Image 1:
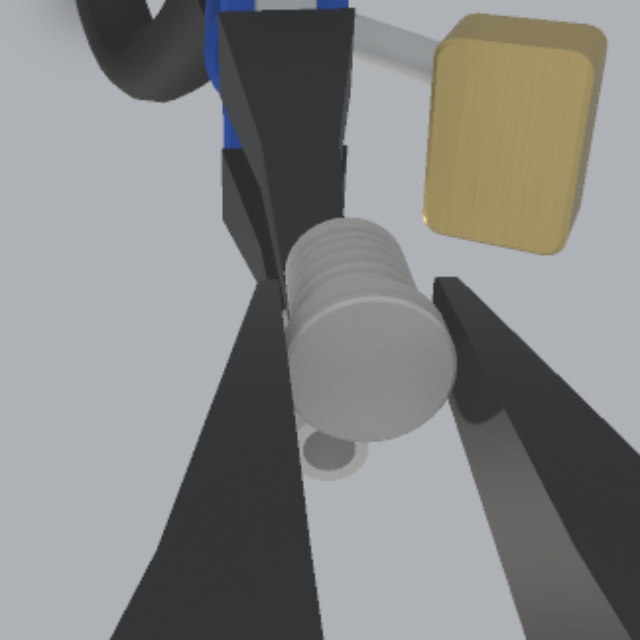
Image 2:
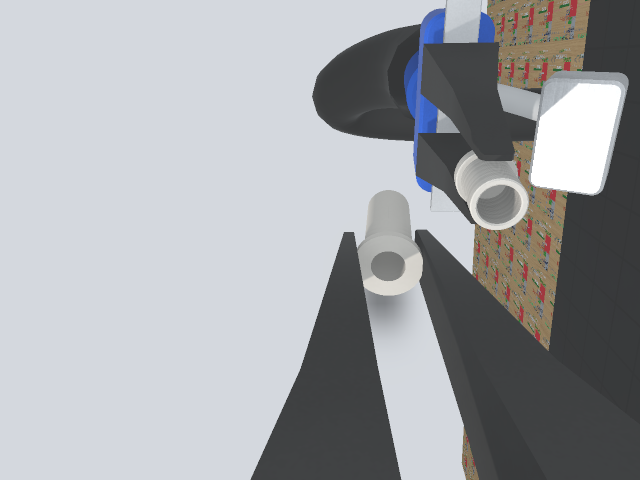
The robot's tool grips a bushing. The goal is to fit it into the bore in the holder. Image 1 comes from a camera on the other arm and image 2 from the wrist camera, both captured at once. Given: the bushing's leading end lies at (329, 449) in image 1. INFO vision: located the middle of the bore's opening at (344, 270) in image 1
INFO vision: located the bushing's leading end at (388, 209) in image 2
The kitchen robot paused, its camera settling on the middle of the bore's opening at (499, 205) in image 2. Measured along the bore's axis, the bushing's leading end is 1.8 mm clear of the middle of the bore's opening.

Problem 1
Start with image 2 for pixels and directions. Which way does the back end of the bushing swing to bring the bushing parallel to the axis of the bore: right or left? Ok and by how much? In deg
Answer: 0°

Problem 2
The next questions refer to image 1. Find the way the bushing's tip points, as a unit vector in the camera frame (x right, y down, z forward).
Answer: [-0.02, 0.43, -0.90]

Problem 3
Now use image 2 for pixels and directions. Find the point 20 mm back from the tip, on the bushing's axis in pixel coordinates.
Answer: (388, 242)

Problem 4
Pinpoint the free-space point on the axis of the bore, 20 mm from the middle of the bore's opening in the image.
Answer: (516, 239)

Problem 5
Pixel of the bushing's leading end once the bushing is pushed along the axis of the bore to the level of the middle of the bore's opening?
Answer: (388, 206)

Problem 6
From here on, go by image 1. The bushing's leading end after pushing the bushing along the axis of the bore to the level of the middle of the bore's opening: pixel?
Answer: (330, 457)
